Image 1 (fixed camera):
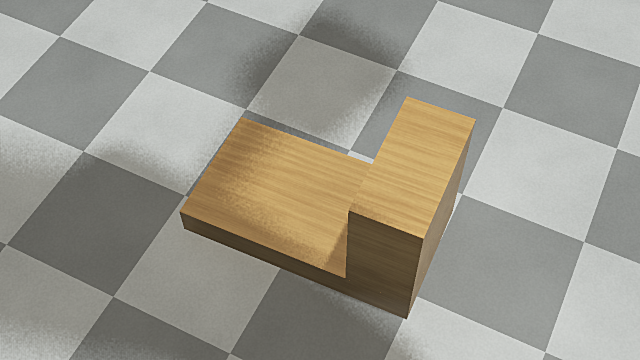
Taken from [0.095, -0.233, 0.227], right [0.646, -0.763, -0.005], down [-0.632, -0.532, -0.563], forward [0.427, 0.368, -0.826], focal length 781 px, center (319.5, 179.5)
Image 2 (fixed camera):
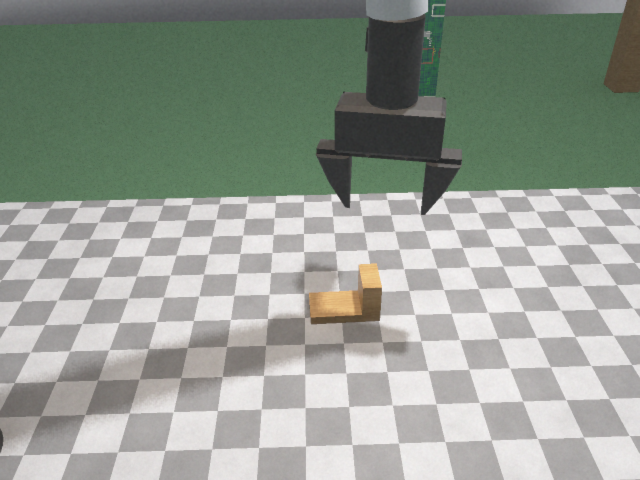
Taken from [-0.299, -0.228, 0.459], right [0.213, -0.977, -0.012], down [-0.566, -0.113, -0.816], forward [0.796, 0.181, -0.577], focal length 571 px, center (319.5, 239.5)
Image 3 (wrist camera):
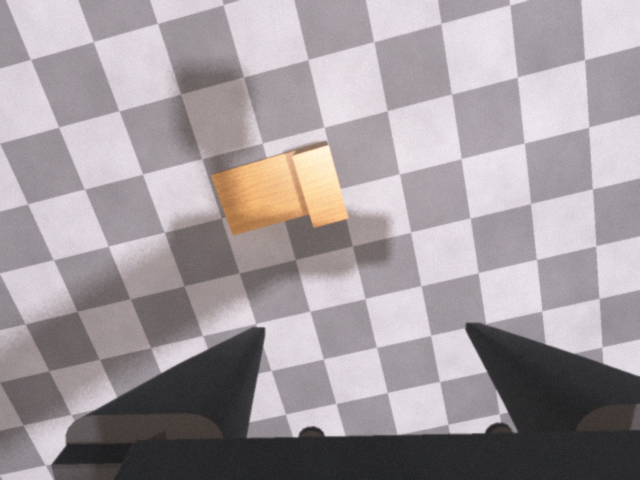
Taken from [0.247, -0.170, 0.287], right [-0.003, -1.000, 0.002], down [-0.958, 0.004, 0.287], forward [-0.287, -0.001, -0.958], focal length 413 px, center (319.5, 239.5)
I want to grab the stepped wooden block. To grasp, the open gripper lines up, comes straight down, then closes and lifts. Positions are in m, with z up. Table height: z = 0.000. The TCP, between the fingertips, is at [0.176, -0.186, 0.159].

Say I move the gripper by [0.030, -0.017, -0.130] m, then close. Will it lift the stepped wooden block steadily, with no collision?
No.

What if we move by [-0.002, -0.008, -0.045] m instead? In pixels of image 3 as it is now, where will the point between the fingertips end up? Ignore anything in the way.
[371, 283]

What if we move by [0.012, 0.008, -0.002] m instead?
[342, 295]

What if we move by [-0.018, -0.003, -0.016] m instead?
[366, 350]

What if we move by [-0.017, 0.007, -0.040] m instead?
[339, 319]
